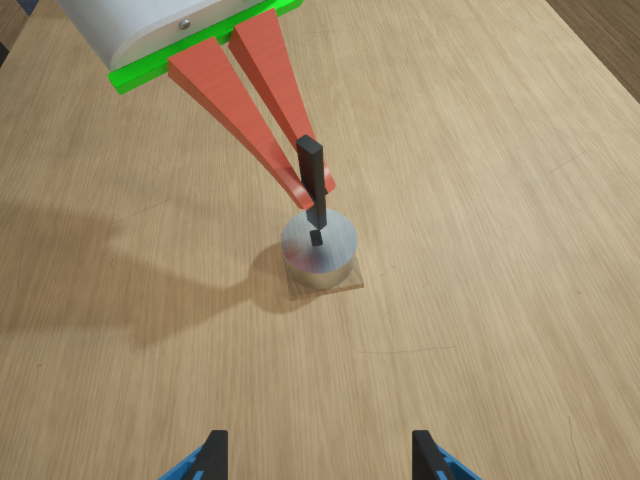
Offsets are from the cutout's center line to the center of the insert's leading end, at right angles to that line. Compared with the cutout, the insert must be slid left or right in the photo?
Left

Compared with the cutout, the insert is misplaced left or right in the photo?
Right

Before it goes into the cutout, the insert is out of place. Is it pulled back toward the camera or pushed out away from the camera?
Pushed out

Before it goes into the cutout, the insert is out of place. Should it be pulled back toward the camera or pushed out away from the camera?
Pulled back

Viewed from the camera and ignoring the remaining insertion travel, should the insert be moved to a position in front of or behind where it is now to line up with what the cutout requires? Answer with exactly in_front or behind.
in_front

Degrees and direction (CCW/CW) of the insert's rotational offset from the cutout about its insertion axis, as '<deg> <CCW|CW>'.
32 CCW

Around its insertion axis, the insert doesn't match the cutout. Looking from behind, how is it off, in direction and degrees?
Counter-clockwise by 32°
